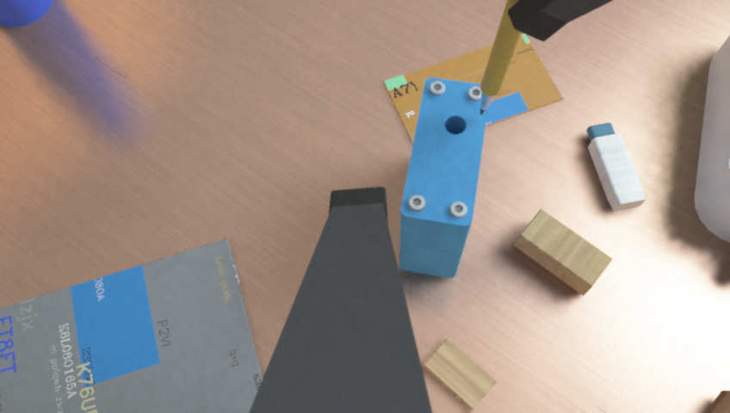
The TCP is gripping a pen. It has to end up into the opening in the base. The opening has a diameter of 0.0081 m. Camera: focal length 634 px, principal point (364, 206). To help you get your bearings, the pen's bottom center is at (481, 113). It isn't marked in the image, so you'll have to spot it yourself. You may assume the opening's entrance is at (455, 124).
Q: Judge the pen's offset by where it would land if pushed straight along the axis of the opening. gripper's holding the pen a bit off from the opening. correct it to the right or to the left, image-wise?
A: to the left
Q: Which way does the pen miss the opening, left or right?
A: right
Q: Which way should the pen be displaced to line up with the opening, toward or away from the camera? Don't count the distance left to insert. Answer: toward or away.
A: toward
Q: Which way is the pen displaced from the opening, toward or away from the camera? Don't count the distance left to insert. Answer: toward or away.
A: away
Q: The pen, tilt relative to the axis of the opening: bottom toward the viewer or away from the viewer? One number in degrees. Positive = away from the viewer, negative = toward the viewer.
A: -1
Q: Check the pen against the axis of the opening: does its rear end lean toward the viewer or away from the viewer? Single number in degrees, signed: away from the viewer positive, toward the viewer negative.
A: 1
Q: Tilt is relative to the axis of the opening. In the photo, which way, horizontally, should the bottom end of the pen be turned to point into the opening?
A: Right
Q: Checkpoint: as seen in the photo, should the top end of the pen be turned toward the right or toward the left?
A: left
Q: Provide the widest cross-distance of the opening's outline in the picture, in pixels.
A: 21 px
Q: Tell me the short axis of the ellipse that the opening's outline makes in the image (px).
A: 18 px
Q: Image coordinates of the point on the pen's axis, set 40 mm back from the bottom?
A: (503, 48)
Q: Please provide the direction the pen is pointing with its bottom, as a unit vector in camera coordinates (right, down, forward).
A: [-0.02, 0.40, 0.91]
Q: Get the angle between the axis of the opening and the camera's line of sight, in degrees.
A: 31°
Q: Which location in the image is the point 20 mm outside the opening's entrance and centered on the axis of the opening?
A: (460, 96)
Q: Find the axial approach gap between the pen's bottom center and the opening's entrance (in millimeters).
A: 2.7 mm
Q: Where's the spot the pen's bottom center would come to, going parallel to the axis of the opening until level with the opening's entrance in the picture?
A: (480, 117)
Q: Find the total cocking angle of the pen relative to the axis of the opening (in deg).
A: 3°
